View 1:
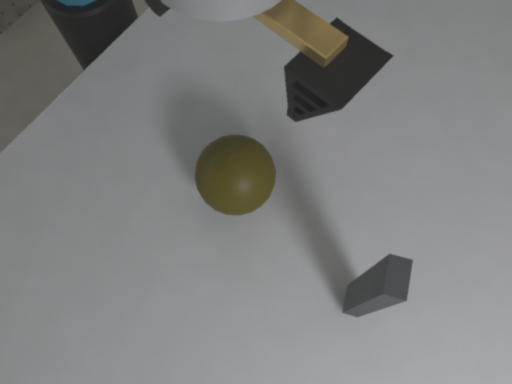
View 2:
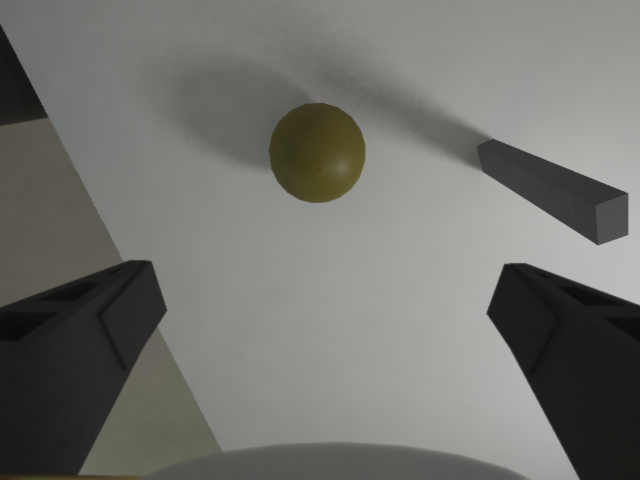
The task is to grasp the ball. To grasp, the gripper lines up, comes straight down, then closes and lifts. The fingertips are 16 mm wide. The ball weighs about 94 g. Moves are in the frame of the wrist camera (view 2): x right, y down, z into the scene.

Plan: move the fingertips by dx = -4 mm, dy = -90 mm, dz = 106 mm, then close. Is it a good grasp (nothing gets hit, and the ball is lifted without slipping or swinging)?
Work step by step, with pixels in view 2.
Open fingertips: [245, 110] and [386, 110]
Their height above the table: 50 mm
Way in: clear.
The fingers overlap it by 8 mm from their tips.
They meet a corner or a slope.
That's too steep for friction to hold.
Answer: No
